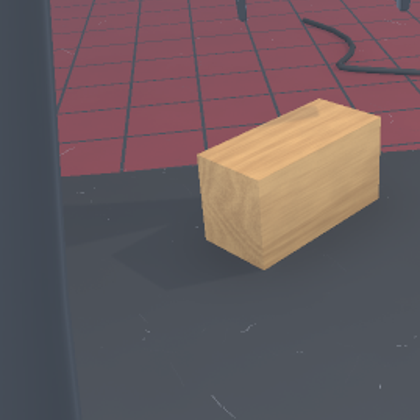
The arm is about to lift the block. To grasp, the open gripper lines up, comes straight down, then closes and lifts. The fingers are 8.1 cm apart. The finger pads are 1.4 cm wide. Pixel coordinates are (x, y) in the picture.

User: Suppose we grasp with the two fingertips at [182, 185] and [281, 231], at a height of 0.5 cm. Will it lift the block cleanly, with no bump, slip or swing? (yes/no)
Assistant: no
